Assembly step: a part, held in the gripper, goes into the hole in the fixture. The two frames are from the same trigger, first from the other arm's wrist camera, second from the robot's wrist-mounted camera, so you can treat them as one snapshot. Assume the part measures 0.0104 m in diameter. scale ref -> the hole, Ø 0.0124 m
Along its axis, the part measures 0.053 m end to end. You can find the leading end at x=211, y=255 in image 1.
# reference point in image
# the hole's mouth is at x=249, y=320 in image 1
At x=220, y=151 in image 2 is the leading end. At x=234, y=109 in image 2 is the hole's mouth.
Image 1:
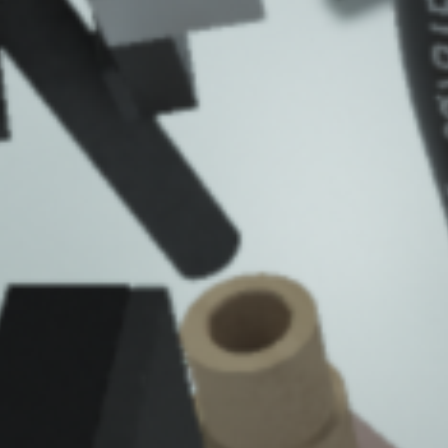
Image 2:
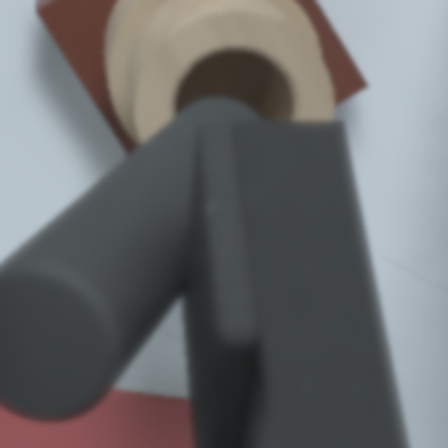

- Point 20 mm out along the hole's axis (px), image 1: x=225, y=221
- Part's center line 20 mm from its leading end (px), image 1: x=138, y=159
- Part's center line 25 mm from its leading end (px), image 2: x=152, y=222
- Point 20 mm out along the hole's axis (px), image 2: x=261, y=159
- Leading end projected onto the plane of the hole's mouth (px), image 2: x=205, y=114
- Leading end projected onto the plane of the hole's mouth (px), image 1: x=229, y=327
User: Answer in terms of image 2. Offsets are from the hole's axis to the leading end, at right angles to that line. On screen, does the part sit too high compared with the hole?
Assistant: No
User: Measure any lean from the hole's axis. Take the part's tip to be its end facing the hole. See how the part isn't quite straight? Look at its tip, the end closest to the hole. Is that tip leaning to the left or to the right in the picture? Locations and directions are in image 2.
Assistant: Right
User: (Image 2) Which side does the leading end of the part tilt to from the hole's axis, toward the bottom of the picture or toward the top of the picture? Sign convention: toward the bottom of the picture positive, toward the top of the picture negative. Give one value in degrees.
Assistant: +1
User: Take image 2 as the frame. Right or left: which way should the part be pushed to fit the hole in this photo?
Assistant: It should be pushed to the right.
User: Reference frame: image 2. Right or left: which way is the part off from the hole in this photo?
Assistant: It's off to the left.
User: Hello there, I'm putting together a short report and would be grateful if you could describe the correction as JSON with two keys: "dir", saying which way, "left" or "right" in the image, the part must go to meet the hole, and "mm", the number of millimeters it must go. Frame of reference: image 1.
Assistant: {"dir": "right", "mm": 3}
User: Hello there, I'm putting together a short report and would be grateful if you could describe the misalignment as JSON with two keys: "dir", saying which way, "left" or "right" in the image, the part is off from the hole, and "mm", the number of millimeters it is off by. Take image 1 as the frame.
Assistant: {"dir": "left", "mm": 3}
